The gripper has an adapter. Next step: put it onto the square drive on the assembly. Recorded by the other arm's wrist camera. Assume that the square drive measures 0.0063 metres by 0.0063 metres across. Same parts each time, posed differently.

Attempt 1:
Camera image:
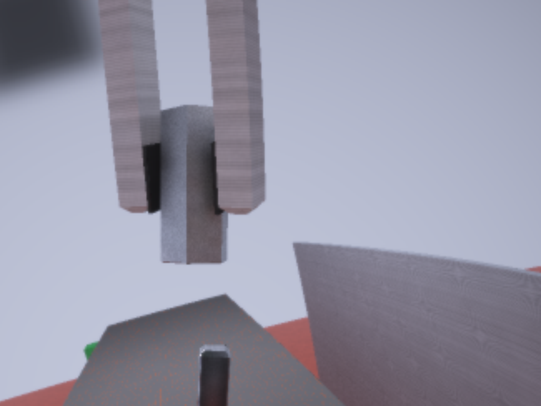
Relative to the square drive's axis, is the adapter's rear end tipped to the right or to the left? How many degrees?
left, 1.4°

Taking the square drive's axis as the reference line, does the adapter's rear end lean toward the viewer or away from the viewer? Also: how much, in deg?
away, 0.7°

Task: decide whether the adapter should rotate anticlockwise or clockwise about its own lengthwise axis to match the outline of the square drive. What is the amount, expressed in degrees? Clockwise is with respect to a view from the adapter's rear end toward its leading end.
anticlockwise, 11.3°

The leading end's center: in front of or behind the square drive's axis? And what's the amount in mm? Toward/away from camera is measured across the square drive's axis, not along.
behind, 5.7 mm

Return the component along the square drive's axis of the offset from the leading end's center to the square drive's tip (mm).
17.2 mm

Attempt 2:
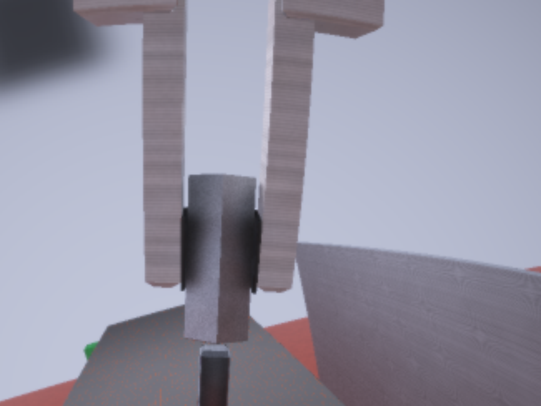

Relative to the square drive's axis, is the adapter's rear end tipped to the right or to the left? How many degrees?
0.0°

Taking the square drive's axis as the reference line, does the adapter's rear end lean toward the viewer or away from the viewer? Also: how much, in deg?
0.0°

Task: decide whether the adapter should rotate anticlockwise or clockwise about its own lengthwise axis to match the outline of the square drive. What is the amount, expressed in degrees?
0.0°

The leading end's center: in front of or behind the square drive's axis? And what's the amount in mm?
0.0 mm

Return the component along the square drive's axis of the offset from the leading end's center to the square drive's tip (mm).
2.6 mm

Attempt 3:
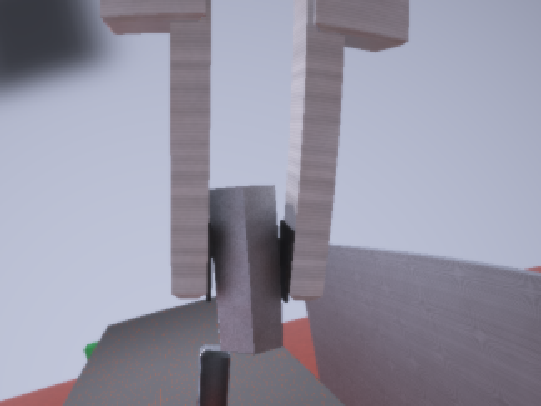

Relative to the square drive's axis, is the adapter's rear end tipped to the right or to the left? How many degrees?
left, 6.9°

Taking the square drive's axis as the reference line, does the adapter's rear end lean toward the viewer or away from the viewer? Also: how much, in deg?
toward, 3.0°

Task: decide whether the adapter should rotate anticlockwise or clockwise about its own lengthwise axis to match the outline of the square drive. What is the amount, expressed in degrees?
clockwise, 0.1°

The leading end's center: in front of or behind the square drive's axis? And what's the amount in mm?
behind, 0.9 mm

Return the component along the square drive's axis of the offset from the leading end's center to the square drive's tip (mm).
1.0 mm

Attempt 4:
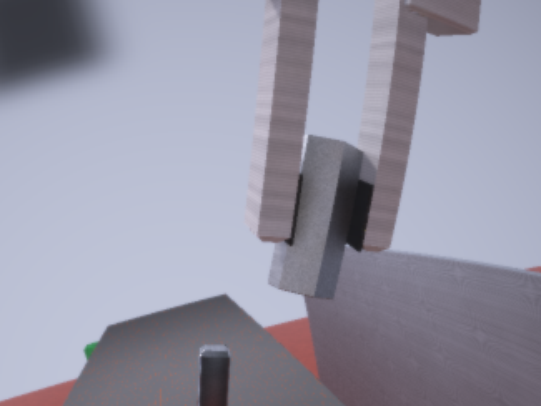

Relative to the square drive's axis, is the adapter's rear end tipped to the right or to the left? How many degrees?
right, 7.7°

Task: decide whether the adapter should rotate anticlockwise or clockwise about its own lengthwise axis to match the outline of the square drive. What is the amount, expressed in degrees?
clockwise, 10.8°

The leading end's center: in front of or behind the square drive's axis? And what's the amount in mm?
behind, 6.0 mm

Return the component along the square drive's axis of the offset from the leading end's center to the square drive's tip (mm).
12.3 mm

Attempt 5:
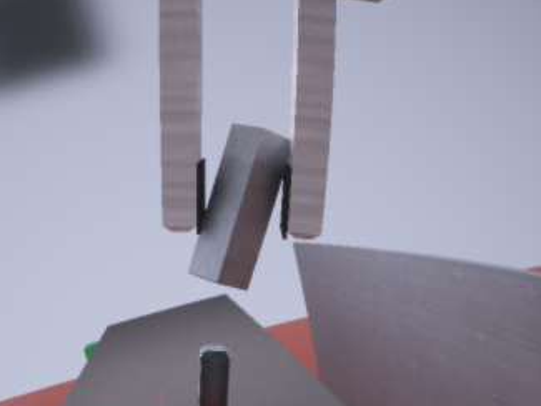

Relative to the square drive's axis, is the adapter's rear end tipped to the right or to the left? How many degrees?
right, 14.2°

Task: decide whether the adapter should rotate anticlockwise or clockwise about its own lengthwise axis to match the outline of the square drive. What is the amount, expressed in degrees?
anticlockwise, 4.9°

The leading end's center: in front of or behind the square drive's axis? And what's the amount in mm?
behind, 4.4 mm

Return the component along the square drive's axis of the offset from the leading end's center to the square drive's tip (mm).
13.5 mm

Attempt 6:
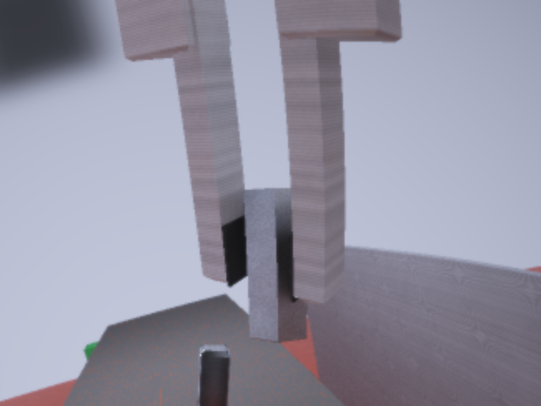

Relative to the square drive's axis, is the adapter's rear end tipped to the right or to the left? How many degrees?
left, 5.2°

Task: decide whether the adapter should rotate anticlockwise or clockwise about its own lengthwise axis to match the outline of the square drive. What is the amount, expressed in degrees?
anticlockwise, 9.4°

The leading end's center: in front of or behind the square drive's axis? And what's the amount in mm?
behind, 9.6 mm

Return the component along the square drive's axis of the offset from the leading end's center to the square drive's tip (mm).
1.5 mm

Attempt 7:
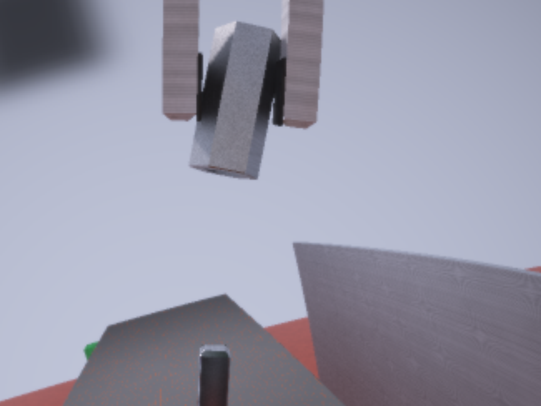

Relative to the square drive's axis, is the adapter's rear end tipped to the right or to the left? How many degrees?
right, 8.4°

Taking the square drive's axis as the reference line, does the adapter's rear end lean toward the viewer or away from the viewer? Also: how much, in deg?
toward, 0.1°

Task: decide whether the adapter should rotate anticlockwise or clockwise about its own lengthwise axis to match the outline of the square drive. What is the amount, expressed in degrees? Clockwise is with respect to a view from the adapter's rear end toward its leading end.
anticlockwise, 26.0°

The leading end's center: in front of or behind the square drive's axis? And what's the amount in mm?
behind, 6.2 mm

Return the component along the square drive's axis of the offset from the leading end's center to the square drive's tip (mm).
36.3 mm

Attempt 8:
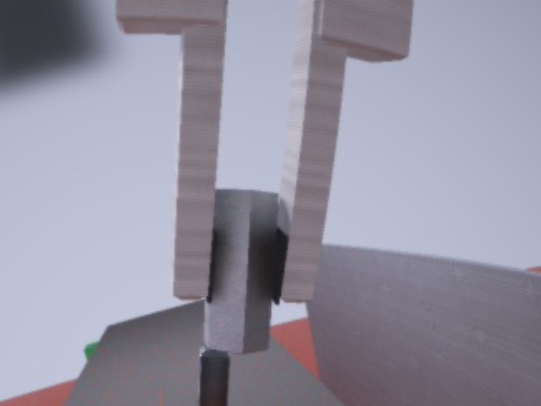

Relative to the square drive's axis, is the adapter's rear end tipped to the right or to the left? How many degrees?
0.0°

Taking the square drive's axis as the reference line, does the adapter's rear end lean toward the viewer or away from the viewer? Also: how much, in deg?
0.0°

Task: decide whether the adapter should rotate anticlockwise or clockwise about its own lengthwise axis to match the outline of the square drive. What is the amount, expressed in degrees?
clockwise, 7.4°

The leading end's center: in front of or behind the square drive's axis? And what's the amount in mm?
behind, 2.4 mm

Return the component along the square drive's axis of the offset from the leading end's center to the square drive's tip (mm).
0.1 mm
